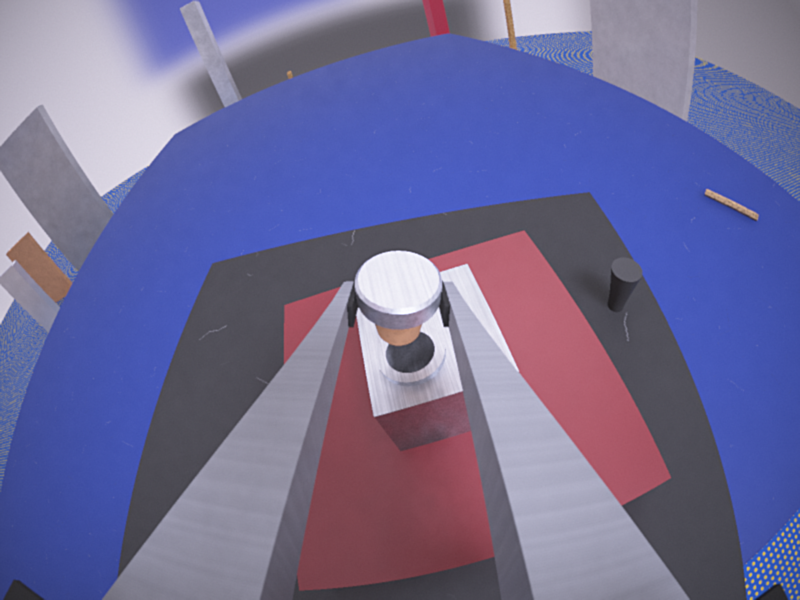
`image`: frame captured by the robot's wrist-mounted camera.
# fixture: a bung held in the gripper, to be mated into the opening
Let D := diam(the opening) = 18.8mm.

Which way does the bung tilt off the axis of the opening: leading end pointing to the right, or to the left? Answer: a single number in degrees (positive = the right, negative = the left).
-12.5
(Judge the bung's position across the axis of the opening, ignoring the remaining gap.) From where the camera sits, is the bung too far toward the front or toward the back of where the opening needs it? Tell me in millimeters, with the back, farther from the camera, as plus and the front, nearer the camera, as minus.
-0.9 mm
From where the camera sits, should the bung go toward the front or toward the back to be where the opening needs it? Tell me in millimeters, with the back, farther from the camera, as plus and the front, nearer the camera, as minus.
+0.9 mm
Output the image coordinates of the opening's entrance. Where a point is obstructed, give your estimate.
[409, 351]
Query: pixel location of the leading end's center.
[398, 327]
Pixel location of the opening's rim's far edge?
[402, 332]
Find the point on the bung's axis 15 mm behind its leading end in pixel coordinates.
[398, 297]
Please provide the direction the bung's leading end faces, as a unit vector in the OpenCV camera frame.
[0.02, 0.66, 0.75]
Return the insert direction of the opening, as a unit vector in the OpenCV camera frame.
[0.24, 0.64, 0.73]
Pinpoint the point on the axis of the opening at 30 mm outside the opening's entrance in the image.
[390, 299]
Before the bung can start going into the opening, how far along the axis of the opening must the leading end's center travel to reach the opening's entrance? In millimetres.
16.7 mm
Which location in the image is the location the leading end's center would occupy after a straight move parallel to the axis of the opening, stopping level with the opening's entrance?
[408, 353]
